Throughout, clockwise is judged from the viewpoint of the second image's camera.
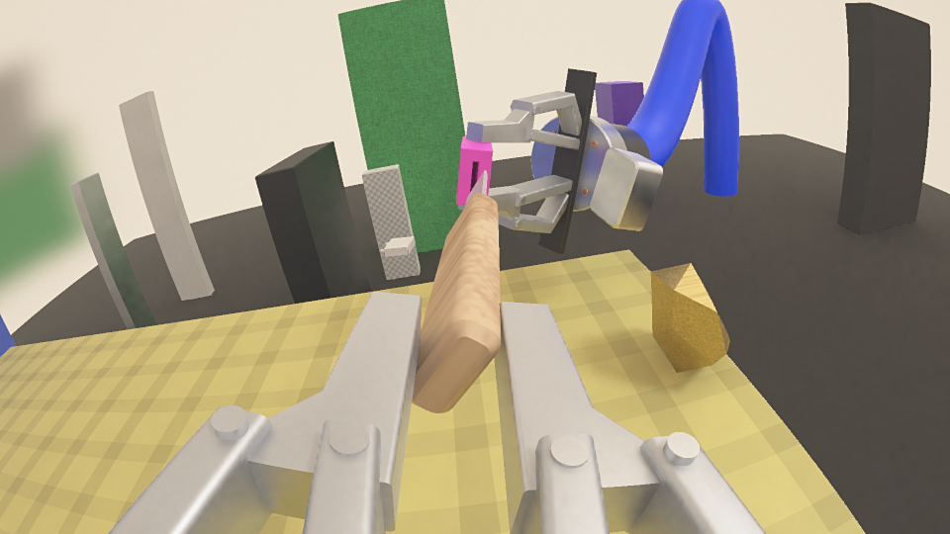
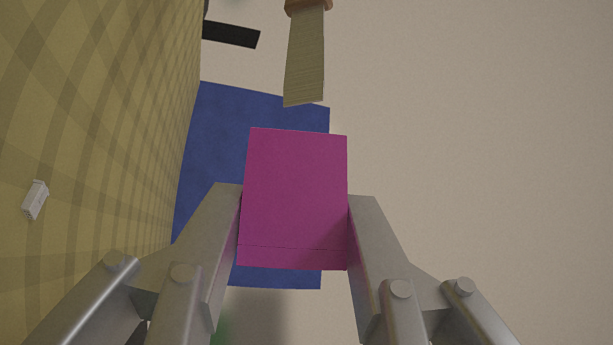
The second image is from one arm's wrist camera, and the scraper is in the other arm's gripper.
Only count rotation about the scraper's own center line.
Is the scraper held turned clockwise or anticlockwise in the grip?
Anticlockwise
